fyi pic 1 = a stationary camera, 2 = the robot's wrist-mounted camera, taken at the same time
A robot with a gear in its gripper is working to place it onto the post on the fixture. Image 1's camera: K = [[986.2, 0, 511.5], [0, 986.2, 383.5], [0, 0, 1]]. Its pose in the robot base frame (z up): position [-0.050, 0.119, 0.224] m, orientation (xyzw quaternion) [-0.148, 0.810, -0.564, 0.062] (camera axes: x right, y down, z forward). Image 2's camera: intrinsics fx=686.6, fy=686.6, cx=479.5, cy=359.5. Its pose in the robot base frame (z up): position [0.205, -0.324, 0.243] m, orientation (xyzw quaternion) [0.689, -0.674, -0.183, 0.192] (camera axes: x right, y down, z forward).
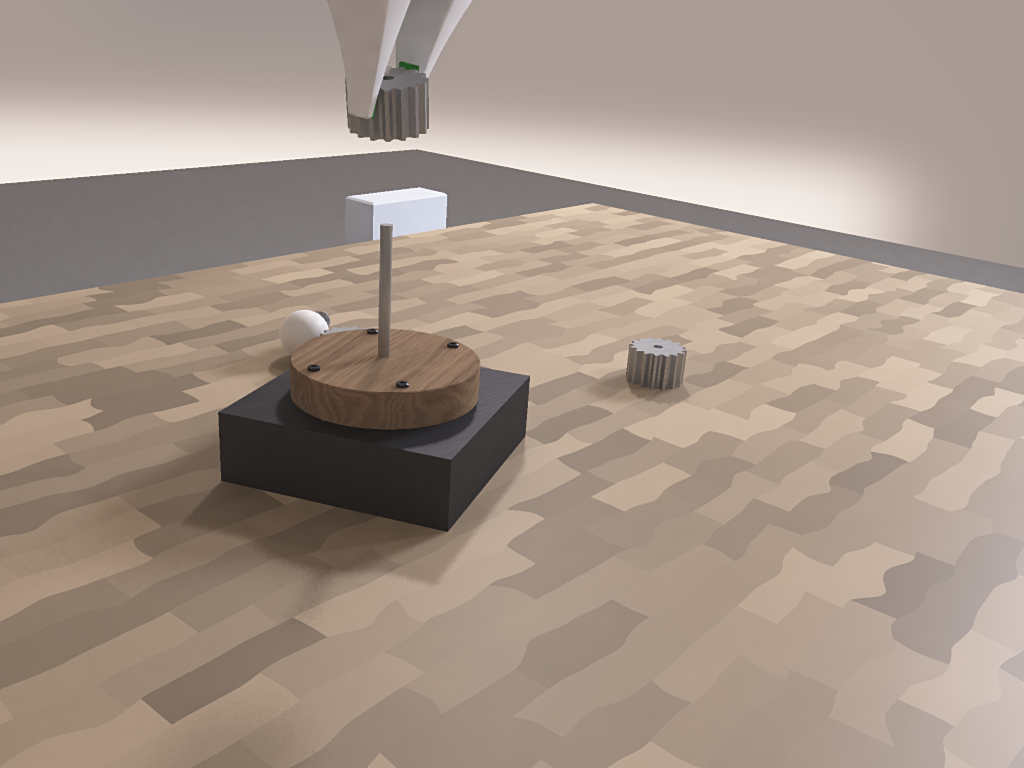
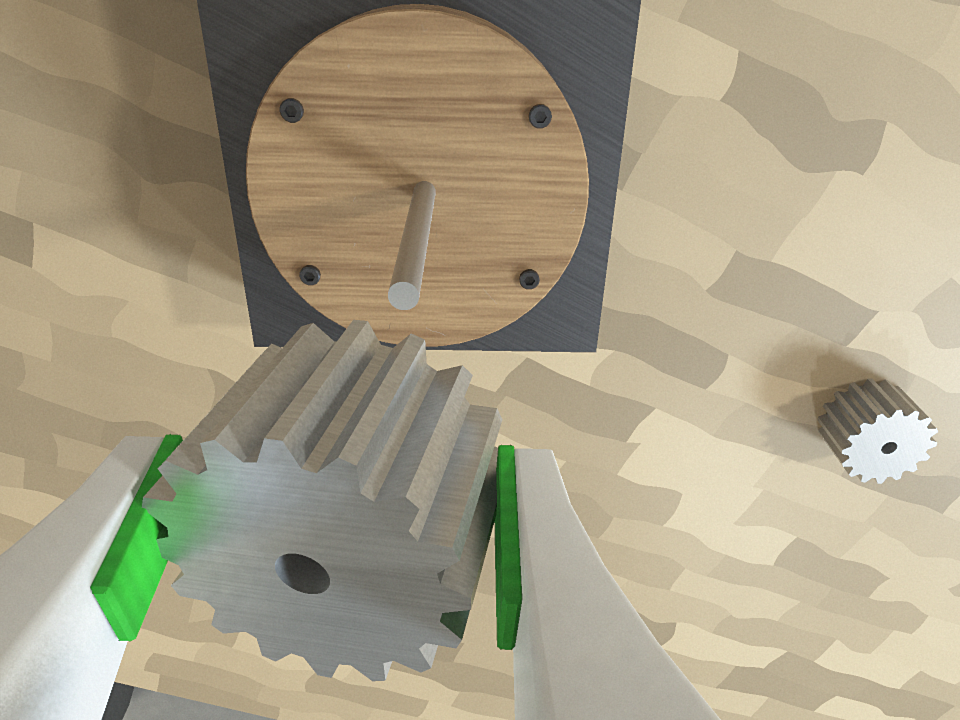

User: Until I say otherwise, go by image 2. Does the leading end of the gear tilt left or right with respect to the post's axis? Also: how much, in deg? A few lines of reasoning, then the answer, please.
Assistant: Leading end at (374, 440)
20 mm back along its center line: (314, 551)
If it were straight, that would be at (351, 550)
The difference has a component of 36.9 px left
At about 9.07 px/mm, that's 36.9 / 9.07 = 4.1 mm
Its rear end leans asin(4.1 / 20) = 12° that way, so its leading end points right
Final answer: 12° right
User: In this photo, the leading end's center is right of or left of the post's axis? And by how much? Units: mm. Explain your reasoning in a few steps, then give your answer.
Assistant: Leading end at (374, 440), post at (403, 296)
Gap along the axis ≈ 45.5 mm
Pushed straight on, it lands at (403, 296)
Its miss has a component of 0.2 px right
Scale that way ≈ 5.22 px/mm
Offset = 0.2 / 5.22 = 0.0 mm
Final answer: 0.0 mm
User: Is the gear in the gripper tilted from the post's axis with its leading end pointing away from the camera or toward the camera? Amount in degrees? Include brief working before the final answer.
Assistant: If it were straight, the gear would be seen about 38° from end-on
It's seen about 44° from end-on
Its rear end leans 44 - 38 = 6° away from the camera, so its leading end points toward the camera
Final answer: 6° toward
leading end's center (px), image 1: (388, 127)
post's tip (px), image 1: (386, 224)
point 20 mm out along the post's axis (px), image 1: (387, 183)
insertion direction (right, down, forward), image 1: [-0.07, 0.93, 0.36]
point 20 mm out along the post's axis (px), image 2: (393, 347)
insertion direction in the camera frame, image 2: [-0.01, -0.51, 0.86]
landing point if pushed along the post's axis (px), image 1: (386, 224)
